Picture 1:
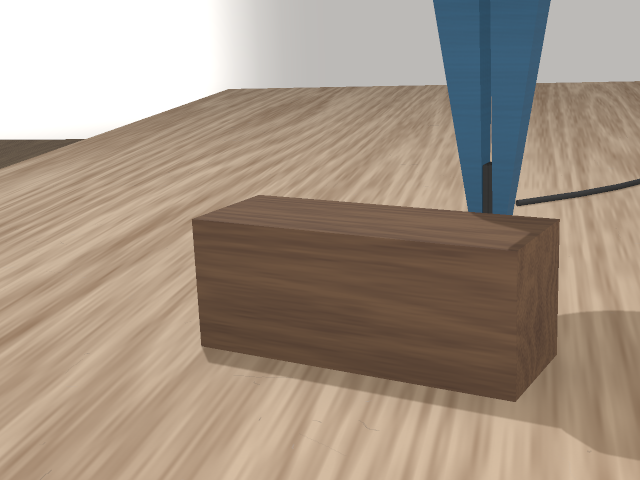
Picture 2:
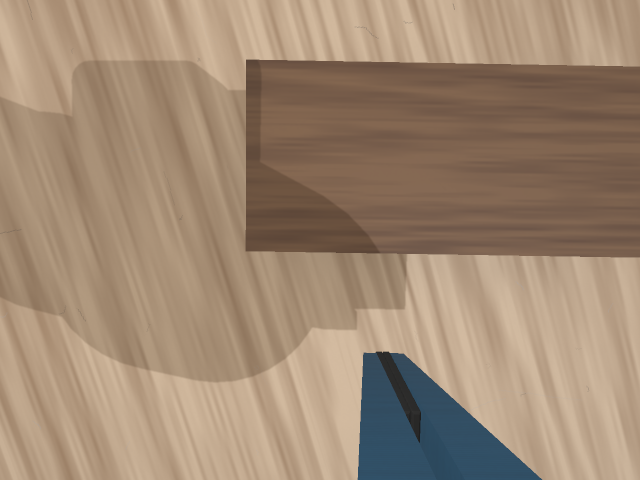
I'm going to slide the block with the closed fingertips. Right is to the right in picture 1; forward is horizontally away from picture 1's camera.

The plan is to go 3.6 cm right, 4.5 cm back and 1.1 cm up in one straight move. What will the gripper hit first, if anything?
Nothing
